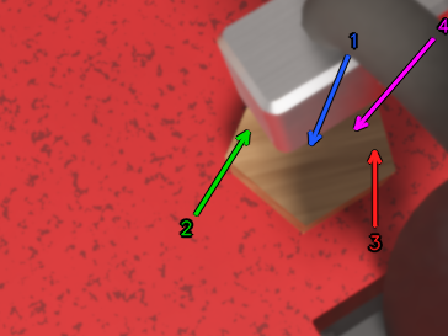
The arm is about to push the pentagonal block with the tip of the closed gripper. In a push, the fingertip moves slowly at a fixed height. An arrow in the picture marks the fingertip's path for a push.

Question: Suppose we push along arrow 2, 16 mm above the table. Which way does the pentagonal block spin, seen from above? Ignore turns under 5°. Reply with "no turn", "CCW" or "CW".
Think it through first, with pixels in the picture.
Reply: The push goes from (196, 214) to (247, 132).
In the picture, it goes mostly up.
The center of mass is at (310, 147).
The push's line passes left of the center of mass.
Pushing up, left of the center of mass, turns it clockwise.
Answer: CW
